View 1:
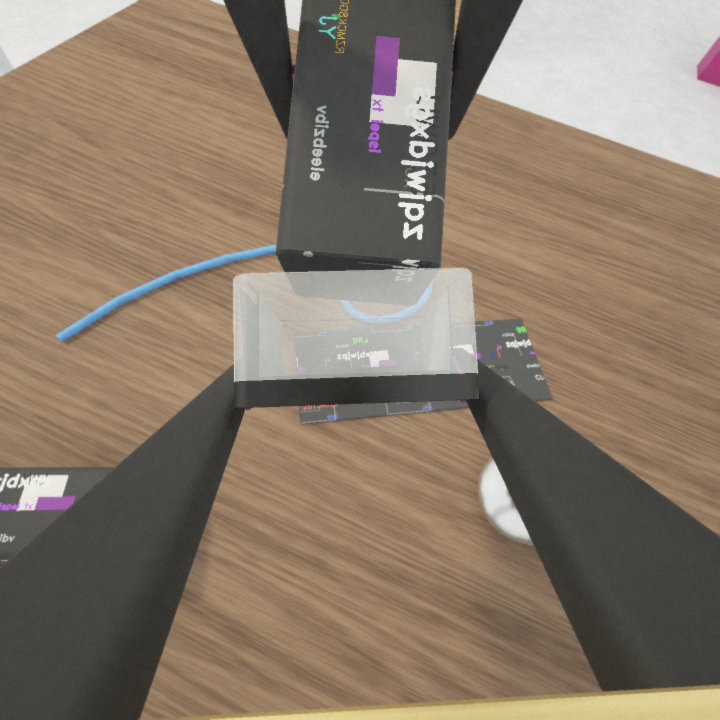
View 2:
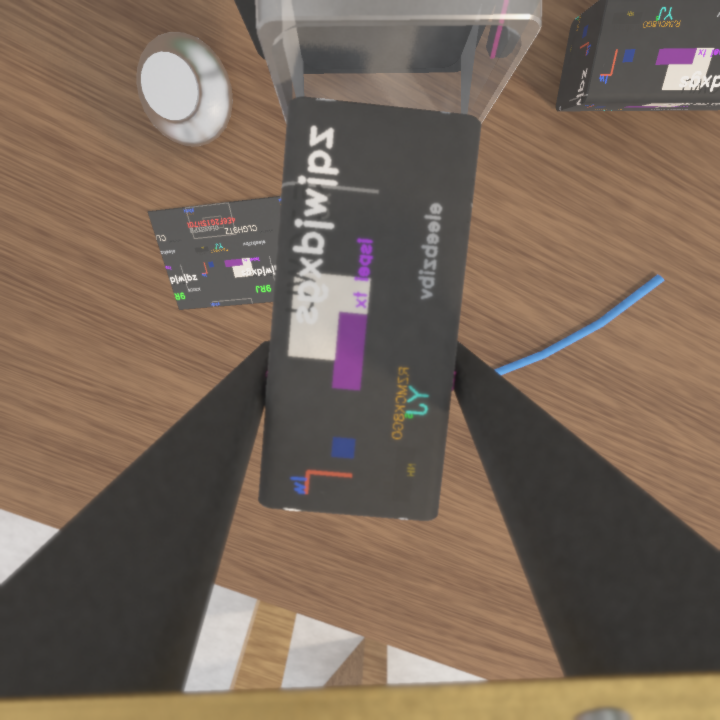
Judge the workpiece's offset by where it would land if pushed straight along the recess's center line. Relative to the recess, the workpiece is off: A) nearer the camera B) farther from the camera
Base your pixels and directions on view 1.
B

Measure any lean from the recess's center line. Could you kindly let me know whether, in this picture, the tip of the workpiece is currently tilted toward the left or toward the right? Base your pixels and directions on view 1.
The tip is tilted toward the left.

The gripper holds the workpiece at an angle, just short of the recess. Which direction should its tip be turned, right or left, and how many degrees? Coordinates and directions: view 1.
Right, 7 degrees

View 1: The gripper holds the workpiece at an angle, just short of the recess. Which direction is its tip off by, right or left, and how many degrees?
Left, 7 degrees

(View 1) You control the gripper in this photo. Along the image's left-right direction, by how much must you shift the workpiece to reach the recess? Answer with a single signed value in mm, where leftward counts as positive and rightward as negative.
+1.4 mm

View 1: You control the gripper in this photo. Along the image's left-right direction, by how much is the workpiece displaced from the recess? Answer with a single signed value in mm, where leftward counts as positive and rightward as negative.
-1.4 mm
